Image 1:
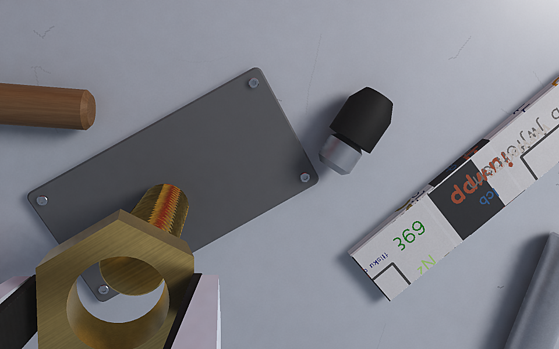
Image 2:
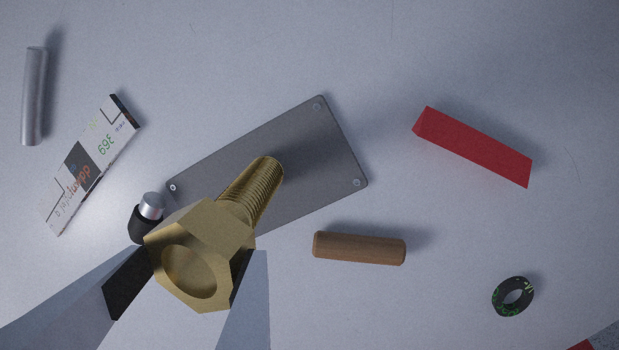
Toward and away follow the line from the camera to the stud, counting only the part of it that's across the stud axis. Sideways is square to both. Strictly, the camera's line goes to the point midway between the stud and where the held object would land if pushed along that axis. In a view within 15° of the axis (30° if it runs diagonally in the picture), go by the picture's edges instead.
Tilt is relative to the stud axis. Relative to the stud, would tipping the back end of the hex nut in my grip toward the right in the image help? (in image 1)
No

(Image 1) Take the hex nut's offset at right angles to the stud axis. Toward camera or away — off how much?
0.6 mm toward the camera.

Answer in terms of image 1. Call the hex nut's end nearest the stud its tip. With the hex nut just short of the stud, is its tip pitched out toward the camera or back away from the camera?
Back away from the camera

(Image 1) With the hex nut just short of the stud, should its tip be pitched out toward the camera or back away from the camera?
Out toward the camera

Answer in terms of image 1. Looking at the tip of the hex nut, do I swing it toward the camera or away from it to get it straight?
Toward
